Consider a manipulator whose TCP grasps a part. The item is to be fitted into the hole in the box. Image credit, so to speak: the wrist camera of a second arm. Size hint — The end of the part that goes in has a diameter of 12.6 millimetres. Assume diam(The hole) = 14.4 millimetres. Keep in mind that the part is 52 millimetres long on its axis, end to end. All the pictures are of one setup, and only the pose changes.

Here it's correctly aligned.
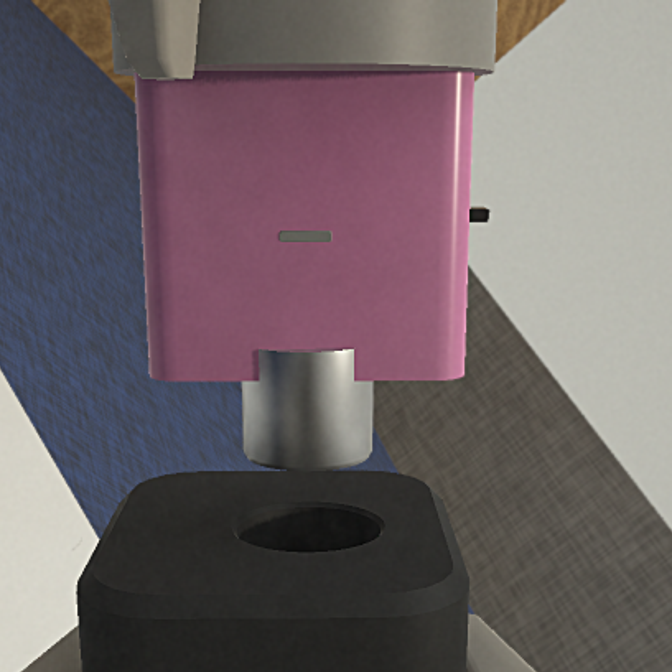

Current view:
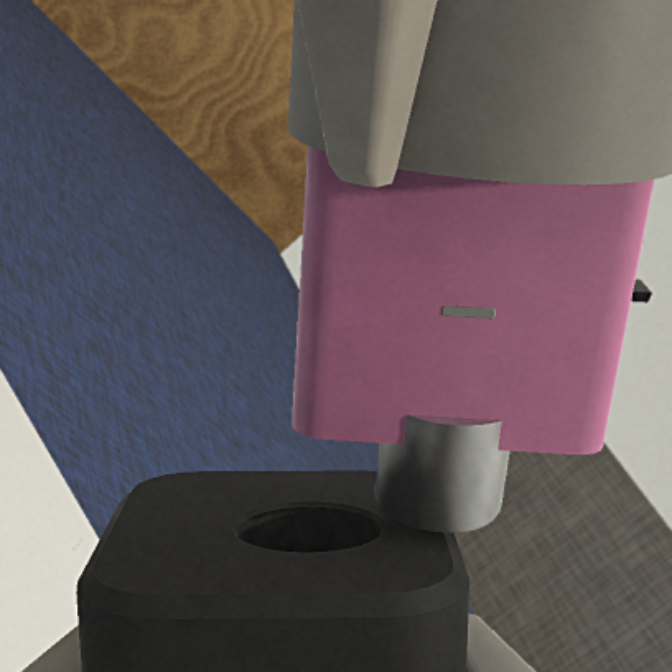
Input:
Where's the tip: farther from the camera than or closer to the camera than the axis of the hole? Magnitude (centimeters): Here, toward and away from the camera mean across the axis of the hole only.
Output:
Farther, 0.1 cm
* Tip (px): [436, 503]
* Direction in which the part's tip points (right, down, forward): [-0.07, 0.89, 0.45]

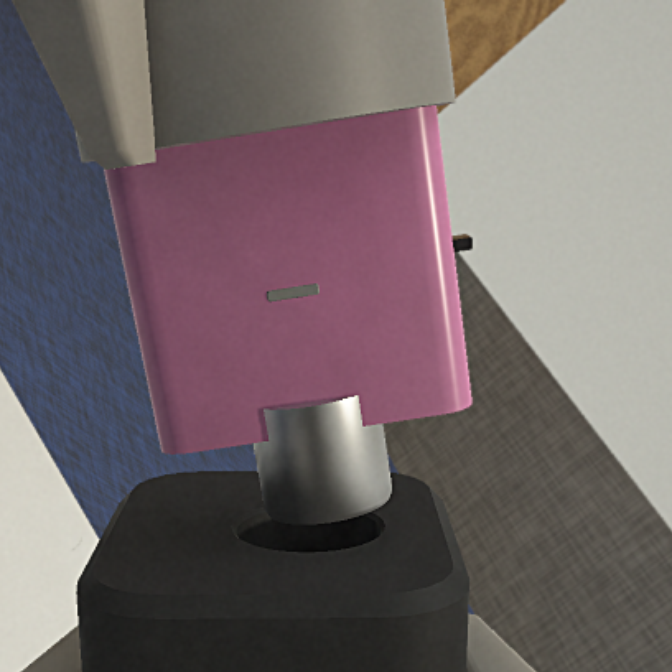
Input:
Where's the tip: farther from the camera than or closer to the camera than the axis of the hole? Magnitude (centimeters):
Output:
Closer, 0.2 cm
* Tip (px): [329, 503]
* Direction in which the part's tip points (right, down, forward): [0.15, 0.94, 0.29]

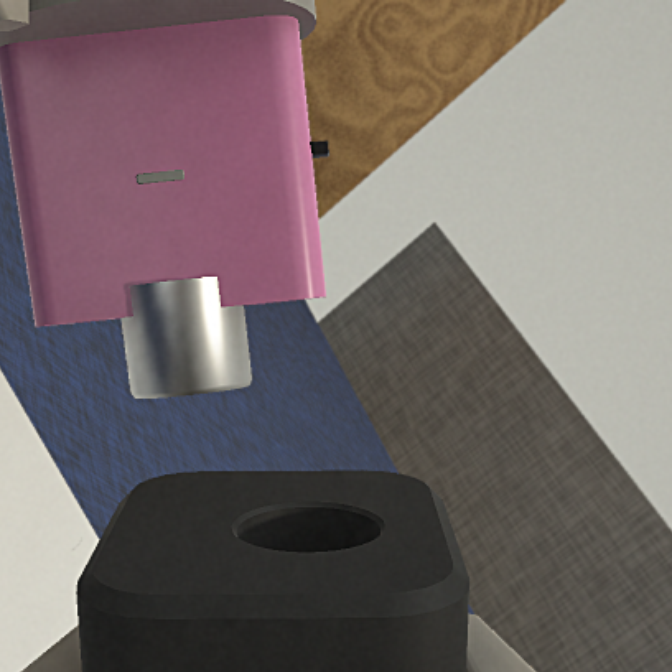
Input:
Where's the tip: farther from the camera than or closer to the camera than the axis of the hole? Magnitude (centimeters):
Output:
Farther, 1.0 cm
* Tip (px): [192, 391]
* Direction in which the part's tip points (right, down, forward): [0.10, 0.98, 0.16]
